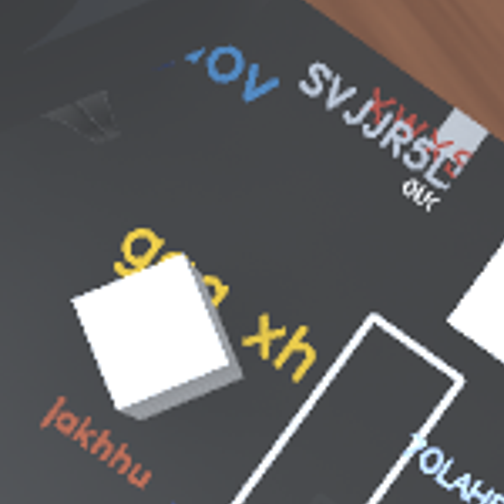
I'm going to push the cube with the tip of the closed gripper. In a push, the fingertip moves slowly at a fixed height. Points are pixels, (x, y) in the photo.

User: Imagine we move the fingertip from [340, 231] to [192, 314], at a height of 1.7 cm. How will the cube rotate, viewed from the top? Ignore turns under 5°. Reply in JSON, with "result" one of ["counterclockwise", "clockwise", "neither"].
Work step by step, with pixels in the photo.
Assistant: In the photo, it goes mostly left.
The center of mass is at [161, 340]. Projected to the push's height, it's at [154, 335].
The push's line passes through the center of mass.
Pushing left, through the center of mass, slides it with almost no turn.
Answer: {"result": "neither"}
